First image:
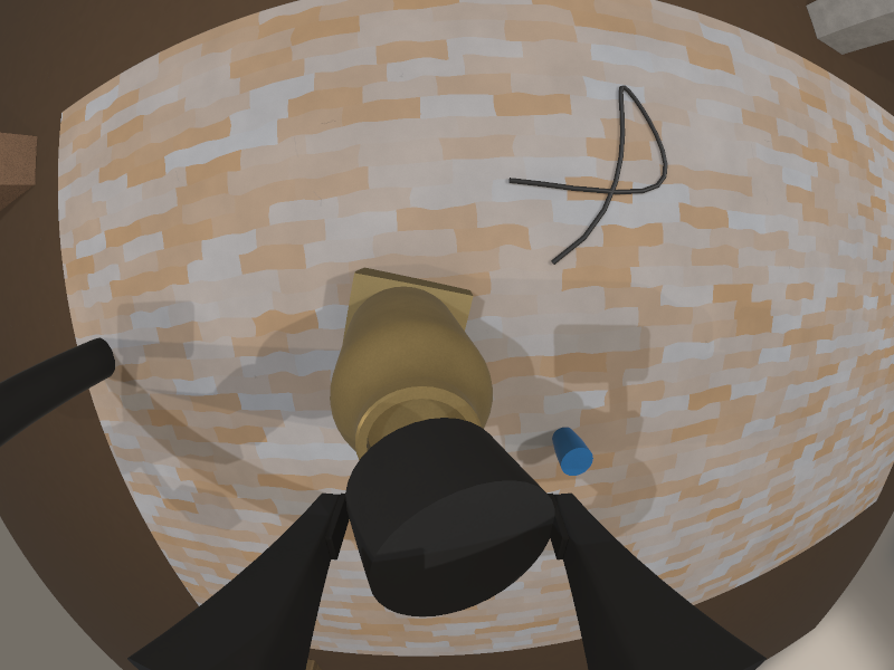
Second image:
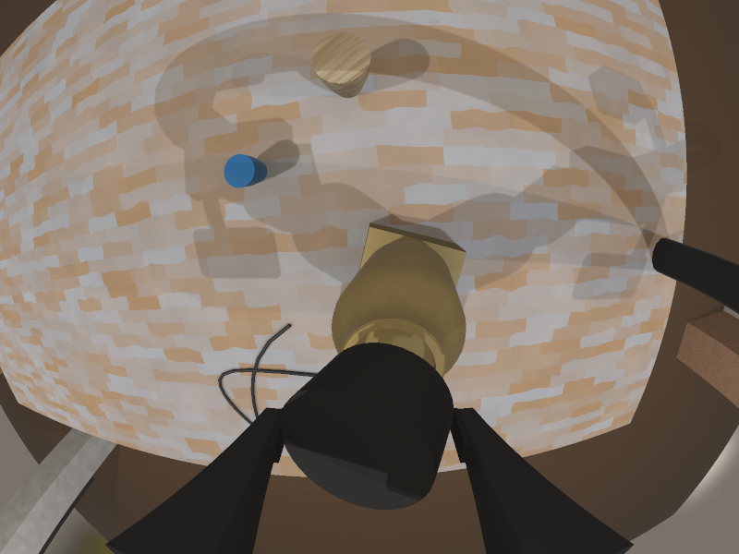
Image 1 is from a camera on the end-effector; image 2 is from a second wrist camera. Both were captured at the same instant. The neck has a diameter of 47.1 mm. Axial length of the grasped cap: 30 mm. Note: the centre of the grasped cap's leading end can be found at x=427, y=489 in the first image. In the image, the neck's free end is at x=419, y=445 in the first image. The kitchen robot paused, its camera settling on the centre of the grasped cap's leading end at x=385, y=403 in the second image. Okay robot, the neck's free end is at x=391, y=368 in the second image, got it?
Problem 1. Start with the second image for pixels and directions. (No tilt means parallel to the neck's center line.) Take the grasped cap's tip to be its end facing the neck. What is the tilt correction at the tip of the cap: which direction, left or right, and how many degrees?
Left, 13°
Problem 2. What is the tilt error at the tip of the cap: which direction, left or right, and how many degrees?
Right, 13°
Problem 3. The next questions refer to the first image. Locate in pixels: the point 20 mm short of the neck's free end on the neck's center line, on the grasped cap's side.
x=426, y=479
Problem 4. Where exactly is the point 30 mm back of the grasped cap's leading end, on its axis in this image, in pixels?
x=469, y=558
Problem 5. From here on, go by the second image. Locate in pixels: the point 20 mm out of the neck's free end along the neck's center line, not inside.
x=386, y=394
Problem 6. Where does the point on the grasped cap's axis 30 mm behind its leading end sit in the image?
x=350, y=457
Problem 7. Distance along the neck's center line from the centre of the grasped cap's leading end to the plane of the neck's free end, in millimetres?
25 mm
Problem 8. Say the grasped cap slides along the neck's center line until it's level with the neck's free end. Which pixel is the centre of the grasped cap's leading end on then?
x=391, y=368
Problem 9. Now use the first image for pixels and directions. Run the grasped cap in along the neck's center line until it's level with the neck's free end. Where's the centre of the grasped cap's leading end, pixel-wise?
x=420, y=445
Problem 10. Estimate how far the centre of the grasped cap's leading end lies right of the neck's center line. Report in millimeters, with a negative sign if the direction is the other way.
0
